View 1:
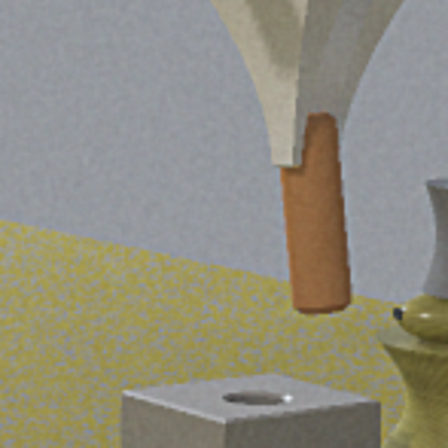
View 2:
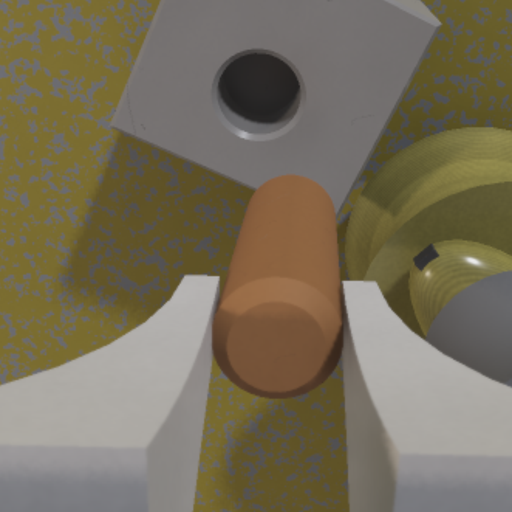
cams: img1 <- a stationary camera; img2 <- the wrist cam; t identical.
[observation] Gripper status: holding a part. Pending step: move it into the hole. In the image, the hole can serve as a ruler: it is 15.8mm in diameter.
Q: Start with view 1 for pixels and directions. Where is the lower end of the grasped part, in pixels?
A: [323, 311]
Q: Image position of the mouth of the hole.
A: [257, 398]
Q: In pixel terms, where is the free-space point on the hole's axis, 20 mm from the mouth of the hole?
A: [259, 319]
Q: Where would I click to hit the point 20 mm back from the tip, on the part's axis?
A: [315, 230]
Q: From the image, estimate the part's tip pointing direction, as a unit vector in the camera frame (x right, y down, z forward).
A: [0.11, 0.98, 0.15]
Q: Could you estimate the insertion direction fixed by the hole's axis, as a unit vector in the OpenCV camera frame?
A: [0.00, 0.98, 0.20]
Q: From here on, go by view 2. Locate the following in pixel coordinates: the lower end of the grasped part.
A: [291, 214]
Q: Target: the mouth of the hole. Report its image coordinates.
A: [258, 95]
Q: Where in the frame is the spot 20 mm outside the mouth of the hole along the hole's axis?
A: [253, 128]
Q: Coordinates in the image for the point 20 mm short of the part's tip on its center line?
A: [286, 256]
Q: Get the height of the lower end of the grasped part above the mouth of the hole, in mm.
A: 22
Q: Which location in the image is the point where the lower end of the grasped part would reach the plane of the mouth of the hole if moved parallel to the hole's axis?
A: [292, 167]
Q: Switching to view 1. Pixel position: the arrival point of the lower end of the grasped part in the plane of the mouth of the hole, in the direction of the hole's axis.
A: [320, 400]
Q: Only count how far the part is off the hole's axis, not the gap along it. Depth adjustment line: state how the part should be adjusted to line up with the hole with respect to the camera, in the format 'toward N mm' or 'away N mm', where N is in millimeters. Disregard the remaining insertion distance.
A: away 1 mm
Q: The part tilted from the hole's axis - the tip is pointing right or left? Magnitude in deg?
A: 6 degrees right
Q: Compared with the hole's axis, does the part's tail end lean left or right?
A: left
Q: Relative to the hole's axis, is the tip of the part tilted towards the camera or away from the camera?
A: towards
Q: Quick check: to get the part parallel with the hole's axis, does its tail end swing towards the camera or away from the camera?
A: towards
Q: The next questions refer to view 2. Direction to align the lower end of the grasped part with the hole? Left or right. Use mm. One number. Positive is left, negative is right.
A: 8
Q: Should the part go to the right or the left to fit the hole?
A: It should go to the left.
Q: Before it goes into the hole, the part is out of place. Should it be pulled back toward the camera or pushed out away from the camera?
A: Pulled back
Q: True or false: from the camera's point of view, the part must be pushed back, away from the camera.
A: False
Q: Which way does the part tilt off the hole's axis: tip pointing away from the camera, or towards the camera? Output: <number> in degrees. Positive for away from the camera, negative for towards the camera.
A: 6
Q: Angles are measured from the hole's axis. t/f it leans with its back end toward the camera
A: true
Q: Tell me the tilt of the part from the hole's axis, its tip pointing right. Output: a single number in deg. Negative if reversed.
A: 2
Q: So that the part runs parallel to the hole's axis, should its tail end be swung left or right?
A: right
